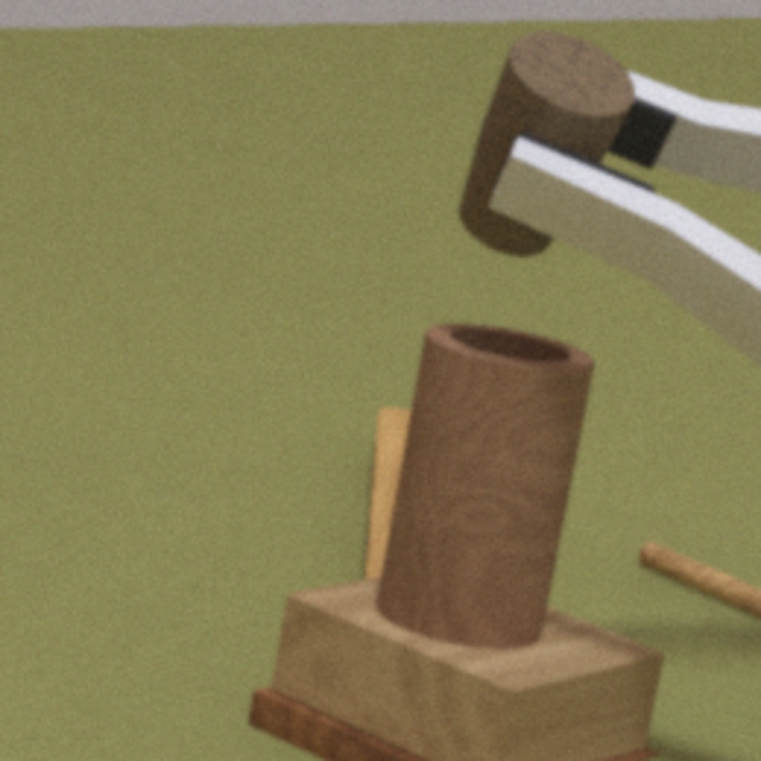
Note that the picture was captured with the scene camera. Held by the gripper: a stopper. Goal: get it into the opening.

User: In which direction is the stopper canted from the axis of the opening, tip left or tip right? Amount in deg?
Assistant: 11° left
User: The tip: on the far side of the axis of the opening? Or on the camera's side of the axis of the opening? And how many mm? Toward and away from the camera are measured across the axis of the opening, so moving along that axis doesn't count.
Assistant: Unclear from this view: probably between 9.0 mm to the camera's side and 3.0 mm to the far side. I'd look again from closer, or from another side.
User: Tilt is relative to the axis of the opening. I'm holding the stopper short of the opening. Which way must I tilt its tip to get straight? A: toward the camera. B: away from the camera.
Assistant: A
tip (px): (505, 224)
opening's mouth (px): (510, 345)
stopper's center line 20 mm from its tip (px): (543, 139)
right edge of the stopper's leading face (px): (551, 240)
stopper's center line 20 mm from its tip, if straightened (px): (525, 115)
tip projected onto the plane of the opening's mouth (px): (483, 339)
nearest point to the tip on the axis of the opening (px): (532, 229)
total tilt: 29°
